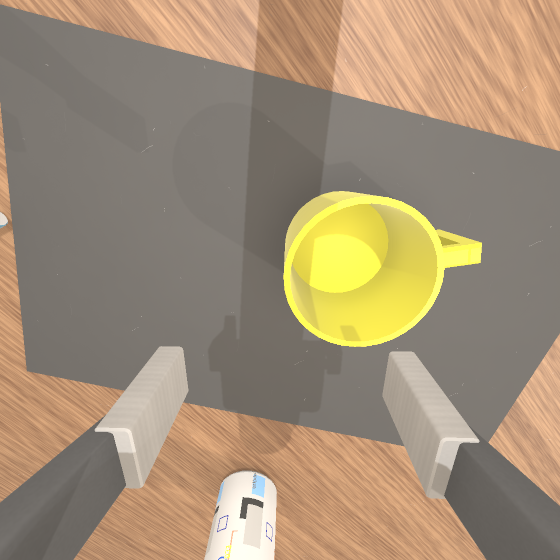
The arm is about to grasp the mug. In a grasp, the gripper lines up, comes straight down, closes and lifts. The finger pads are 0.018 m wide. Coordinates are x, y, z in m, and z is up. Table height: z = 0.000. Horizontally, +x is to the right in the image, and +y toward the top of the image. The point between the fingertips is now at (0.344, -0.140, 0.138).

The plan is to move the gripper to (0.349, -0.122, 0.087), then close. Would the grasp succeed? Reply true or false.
false

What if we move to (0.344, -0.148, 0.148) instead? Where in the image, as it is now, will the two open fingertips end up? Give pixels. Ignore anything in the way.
(179, 408) and (391, 414)

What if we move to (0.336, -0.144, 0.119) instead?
(185, 350) and (351, 354)

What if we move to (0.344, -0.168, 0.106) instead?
(214, 375) and (357, 378)

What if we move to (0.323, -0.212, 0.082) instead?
(197, 406) and (310, 409)
